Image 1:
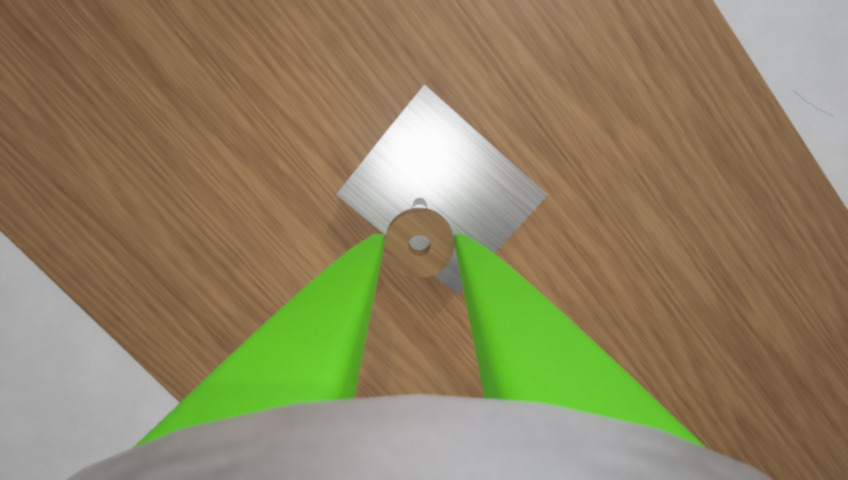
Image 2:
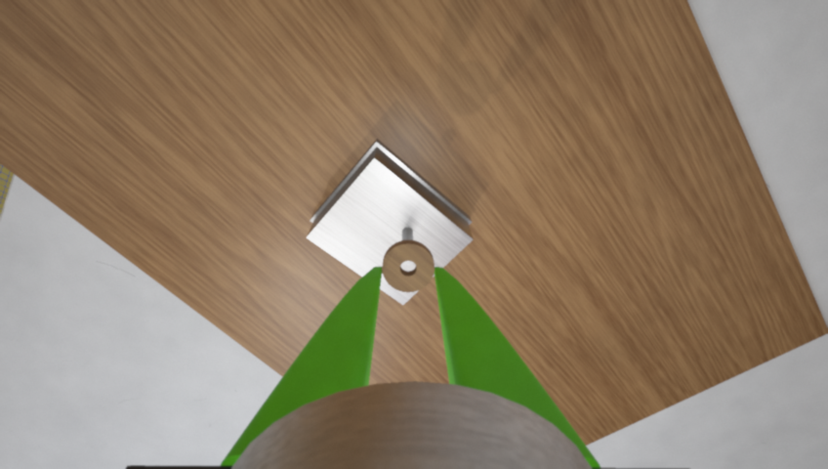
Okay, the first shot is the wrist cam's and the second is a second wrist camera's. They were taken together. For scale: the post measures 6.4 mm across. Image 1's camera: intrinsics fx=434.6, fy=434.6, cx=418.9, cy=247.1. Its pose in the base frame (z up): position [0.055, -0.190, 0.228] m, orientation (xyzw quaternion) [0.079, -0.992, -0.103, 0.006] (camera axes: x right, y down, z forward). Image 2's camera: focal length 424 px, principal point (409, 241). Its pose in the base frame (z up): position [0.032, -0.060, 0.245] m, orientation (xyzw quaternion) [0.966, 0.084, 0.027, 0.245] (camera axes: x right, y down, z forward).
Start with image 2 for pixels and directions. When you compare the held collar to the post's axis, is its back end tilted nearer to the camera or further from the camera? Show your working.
Leading end at (408, 263)
10 mm back along its center line: (408, 272)
If it were straight, that would be at (408, 275)
The difference has a component of 2.9 px nearer to the camera
At about 1.91 px/mm, that's 2.9 / 1.91 = 1.5 mm
Its back end leans asin(1.5 / 10) = 9° that way, so its leading end points further from the camera
Answer: Nearer
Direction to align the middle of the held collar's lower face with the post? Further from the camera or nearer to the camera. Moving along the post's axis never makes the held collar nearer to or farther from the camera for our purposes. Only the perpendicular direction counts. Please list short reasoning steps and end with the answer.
Leading end at (408, 263), post at (407, 260)
Gap along the axis ≈ 15.7 mm
Pushed straight on, it lands at (408, 247)
Its miss has a component of 13.0 px nearer to the camera
Scale that way ≈ 1.73 px/mm
Offset = 13.0 / 1.73 = 7.5 mm
Answer: Further
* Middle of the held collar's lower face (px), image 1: (419, 240)
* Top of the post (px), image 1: (419, 213)
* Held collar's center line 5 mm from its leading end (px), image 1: (419, 244)
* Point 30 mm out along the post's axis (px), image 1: (419, 225)
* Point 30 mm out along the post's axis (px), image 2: (408, 295)
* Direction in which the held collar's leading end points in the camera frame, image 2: [-0.01, -0.34, 0.94]
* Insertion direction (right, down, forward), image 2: [-0.01, -0.48, 0.88]
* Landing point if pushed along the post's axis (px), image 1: (419, 232)
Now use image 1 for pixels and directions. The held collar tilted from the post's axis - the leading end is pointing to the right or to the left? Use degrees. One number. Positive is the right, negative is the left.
0
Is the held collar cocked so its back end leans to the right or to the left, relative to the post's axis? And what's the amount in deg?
0 degrees
